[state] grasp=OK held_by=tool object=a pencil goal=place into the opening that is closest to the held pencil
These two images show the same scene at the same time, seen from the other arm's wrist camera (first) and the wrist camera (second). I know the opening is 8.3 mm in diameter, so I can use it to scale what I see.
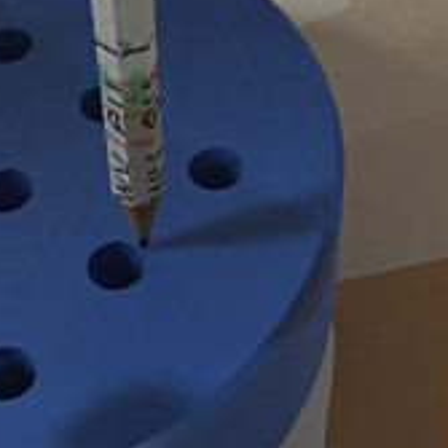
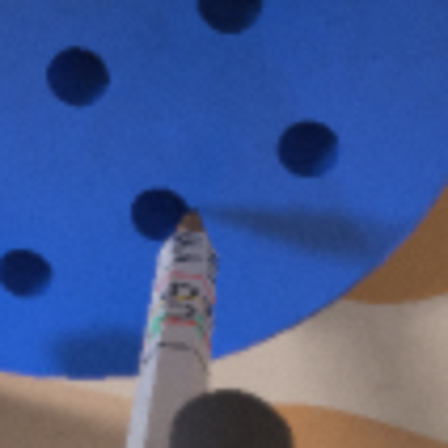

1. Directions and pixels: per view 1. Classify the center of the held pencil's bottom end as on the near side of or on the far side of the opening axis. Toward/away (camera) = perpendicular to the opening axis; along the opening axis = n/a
far side

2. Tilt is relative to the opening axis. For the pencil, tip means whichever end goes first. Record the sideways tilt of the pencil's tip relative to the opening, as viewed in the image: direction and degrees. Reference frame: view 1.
Left, 2°

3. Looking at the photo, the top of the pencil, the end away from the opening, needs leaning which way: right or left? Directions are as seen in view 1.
left

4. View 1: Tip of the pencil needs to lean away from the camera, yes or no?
Yes

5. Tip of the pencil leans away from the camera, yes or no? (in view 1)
No

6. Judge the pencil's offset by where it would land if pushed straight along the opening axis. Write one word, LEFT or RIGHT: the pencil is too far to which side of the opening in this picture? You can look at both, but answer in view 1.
RIGHT

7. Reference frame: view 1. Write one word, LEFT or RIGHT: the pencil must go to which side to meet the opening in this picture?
LEFT
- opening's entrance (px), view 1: (116, 265)
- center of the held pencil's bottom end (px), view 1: (144, 248)
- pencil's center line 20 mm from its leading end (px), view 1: (135, 149)
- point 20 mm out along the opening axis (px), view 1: (100, 174)
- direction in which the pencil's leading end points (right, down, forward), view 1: [0.01, 0.66, 0.75]
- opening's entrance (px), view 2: (160, 215)
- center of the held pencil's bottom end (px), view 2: (194, 209)
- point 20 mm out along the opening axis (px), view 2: (140, 292)
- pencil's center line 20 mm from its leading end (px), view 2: (185, 281)
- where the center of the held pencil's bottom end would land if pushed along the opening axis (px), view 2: (194, 209)
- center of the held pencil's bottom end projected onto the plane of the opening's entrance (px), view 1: (144, 248)

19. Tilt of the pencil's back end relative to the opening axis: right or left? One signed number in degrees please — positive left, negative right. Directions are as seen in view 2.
-2
